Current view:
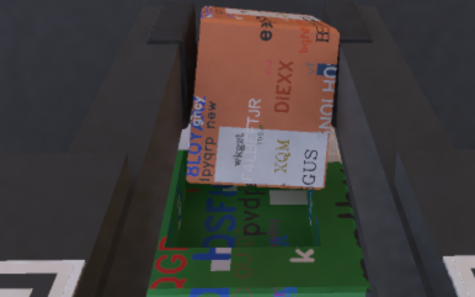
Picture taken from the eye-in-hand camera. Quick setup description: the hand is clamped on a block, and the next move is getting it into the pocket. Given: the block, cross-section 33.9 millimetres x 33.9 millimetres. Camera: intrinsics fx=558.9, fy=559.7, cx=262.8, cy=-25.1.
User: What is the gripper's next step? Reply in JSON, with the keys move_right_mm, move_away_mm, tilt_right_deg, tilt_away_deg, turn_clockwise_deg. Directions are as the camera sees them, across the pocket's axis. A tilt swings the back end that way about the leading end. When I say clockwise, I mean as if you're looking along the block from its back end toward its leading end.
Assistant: {"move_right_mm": -1.7, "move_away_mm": 3.2, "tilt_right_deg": -6, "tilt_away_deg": -18, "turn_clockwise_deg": 4}
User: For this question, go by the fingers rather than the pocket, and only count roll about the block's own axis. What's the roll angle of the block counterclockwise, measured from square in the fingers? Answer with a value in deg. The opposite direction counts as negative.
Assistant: 5
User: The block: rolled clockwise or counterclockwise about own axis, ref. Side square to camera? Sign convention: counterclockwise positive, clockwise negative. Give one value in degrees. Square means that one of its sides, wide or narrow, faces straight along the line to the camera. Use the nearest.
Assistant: 7
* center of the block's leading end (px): (250, 162)
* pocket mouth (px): (244, 192)
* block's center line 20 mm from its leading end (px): (257, 89)
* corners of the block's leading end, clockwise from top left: (192, 139), (298, 146), (319, 189), (189, 182)
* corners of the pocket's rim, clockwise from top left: (183, 149), (307, 148), (321, 246), (164, 248)
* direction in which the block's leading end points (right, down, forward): [-0.10, 1.00, 0.02]
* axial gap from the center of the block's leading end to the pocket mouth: 13 mm
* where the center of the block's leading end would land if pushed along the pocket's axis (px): (250, 200)
